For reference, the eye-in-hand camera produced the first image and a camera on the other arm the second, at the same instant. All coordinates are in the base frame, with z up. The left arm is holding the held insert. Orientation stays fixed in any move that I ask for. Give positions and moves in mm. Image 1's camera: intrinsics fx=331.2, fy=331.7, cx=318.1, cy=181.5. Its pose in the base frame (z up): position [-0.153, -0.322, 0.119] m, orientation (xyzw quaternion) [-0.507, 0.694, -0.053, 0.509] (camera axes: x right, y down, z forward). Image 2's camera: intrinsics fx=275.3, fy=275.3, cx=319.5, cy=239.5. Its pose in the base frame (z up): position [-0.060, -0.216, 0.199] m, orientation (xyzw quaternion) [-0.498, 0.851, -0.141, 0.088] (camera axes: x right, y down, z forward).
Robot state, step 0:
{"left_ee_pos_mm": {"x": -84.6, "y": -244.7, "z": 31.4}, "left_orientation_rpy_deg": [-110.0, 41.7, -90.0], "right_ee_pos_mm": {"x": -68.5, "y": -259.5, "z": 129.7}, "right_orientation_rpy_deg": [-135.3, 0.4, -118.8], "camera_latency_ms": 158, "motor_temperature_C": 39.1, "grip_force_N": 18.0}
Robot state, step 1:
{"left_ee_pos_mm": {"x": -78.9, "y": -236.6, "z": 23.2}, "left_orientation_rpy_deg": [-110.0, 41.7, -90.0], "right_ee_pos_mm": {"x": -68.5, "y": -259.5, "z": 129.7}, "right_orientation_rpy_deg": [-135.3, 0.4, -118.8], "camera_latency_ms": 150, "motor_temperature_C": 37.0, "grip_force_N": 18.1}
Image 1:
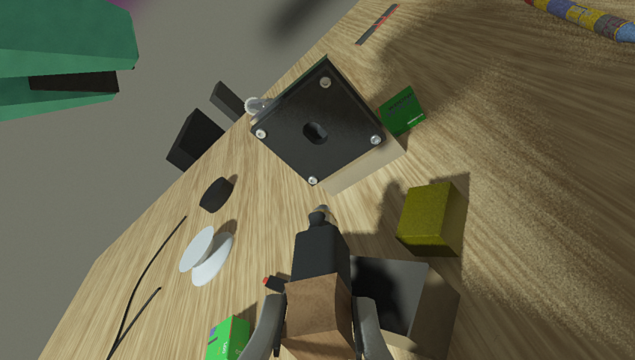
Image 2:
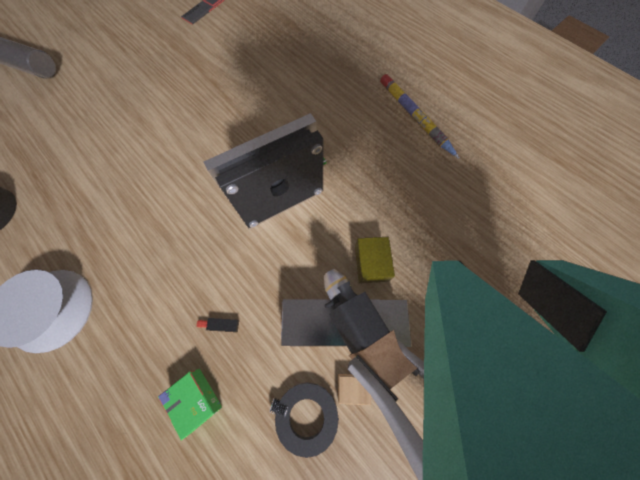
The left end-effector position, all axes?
{"x": -78.9, "y": -236.6, "z": 23.2}
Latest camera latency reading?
150 ms
